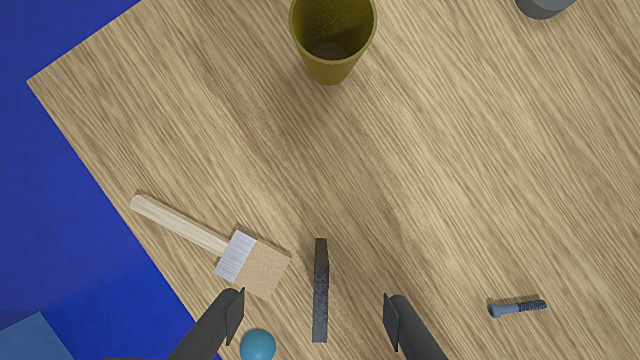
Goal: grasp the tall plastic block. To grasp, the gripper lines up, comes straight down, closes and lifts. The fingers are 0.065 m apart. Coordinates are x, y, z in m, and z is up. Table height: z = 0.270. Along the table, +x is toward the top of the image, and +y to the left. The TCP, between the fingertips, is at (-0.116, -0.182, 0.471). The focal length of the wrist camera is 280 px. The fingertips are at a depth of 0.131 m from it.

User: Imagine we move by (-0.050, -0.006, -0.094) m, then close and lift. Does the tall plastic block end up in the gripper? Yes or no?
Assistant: No

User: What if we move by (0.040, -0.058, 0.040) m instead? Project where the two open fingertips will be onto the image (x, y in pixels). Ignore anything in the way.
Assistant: (391, 237) and (592, 245)

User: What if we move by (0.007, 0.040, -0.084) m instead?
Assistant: (220, 241) and (305, 245)

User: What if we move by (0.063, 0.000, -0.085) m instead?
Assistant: (273, 169) and (358, 172)

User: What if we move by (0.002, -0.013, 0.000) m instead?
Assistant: (273, 298) and (411, 303)

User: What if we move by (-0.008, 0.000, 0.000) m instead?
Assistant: (244, 319) and (382, 324)

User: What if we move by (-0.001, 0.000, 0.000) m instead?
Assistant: (245, 303) and (383, 309)

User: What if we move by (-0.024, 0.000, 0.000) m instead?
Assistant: (244, 351) and (382, 356)
